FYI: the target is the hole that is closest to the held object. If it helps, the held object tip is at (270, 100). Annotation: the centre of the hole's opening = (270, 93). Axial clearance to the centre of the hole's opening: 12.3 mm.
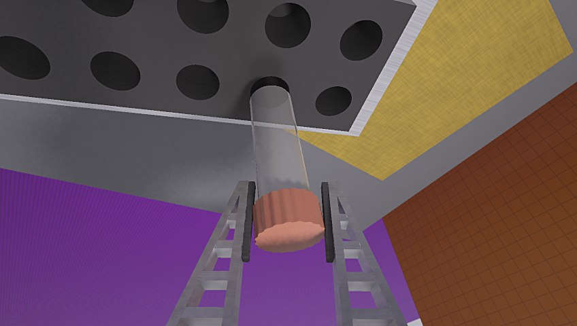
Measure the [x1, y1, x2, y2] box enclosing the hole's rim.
[250, 76, 289, 108]

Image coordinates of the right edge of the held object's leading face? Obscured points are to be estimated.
(288, 97)

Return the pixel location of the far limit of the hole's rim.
(272, 108)

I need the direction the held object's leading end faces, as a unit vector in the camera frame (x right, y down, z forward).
[-0.13, -0.79, 0.60]

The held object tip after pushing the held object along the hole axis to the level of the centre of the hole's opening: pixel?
(267, 85)

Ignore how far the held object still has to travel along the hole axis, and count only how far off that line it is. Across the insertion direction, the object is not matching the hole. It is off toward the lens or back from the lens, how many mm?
Toward the lens, 4.8 mm.

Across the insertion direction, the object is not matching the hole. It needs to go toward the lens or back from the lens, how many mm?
Back from the lens, 4.8 mm.

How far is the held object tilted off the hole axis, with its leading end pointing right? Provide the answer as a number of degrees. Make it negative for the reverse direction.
1

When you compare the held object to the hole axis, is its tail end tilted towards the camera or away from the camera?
away

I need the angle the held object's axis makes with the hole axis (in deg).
3°
